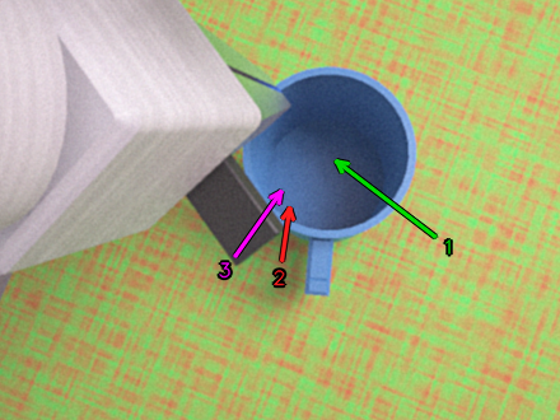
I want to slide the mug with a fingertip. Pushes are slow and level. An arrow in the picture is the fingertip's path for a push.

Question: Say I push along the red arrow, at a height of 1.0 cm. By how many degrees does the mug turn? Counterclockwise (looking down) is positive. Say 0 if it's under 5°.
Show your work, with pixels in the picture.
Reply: The push goes from [282, 260] to [289, 208].
In the picture, it goes mostly up.
The center of mass is at [325, 179]. Projected to the push's height, it's at [324, 186].
The push's line passes left of the center of mass.
Pushing up, left of the center of mass, turns it clockwise.
Answer: -17
